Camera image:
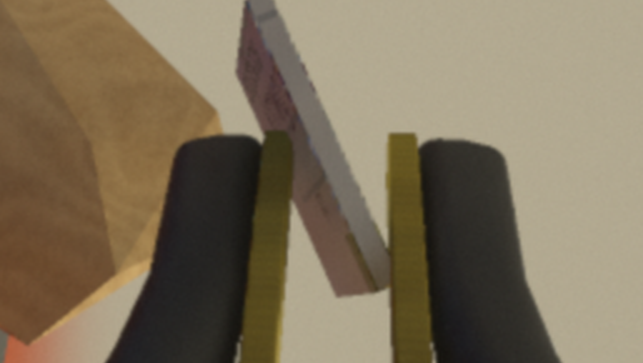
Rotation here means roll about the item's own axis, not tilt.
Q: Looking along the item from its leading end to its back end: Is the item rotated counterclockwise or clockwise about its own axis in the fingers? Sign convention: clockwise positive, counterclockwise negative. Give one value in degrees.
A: 26

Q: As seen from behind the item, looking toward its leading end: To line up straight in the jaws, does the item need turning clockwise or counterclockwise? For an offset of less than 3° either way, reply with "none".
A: clockwise
